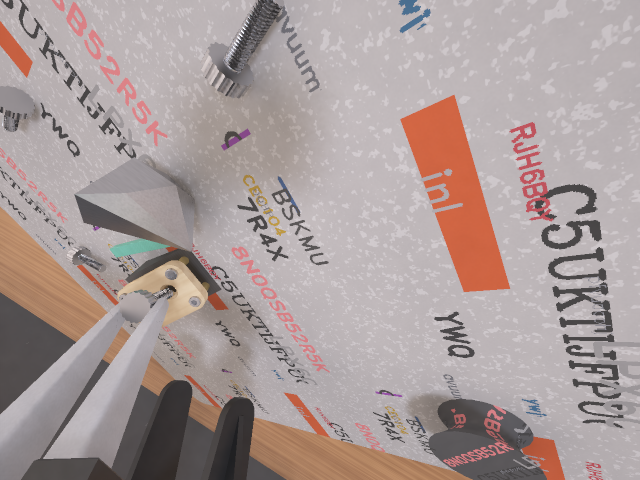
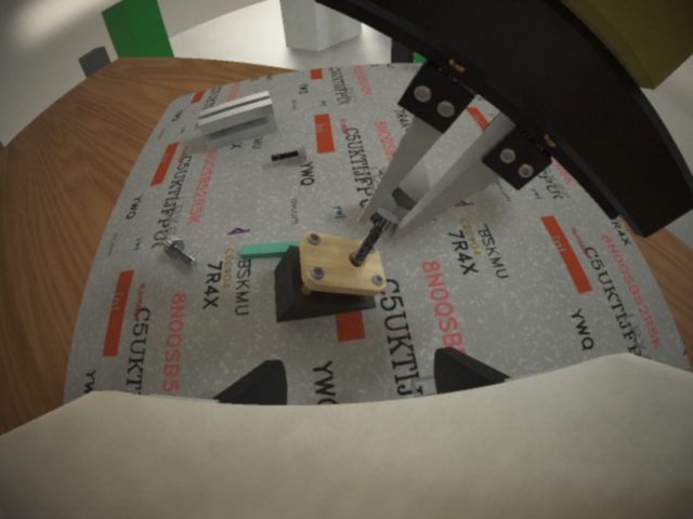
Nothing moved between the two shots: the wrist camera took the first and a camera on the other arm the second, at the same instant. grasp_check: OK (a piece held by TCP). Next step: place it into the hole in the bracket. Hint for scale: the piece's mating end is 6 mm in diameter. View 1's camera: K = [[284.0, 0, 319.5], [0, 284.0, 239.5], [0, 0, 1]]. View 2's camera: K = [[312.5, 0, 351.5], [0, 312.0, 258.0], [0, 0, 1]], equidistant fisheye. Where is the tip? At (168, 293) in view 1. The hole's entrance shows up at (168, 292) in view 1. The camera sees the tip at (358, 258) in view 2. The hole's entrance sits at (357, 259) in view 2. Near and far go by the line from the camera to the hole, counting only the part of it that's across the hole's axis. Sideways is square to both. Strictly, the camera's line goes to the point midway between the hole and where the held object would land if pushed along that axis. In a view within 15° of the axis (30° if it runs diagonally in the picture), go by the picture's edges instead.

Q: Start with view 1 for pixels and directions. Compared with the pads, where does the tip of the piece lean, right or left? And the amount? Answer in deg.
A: Right, 0.5°
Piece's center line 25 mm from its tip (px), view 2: (384, 219)
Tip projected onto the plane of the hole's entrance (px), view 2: (357, 259)
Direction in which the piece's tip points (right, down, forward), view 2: [-0.49, 0.76, 0.43]
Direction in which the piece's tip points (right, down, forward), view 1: [0.01, -0.05, 1.00]
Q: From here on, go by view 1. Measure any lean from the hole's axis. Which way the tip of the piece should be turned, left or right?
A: It should be turned to the left.
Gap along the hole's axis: 1.1 mm
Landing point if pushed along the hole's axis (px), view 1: (169, 292)
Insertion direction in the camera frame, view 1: [-0.01, -0.39, 0.92]
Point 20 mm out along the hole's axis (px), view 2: (376, 236)
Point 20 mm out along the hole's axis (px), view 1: (149, 314)
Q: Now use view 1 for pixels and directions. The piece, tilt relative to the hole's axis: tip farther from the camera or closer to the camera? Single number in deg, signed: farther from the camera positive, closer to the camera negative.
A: +14.0
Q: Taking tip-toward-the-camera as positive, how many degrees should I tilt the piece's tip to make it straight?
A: 14.0 degrees
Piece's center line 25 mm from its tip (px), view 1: (138, 306)
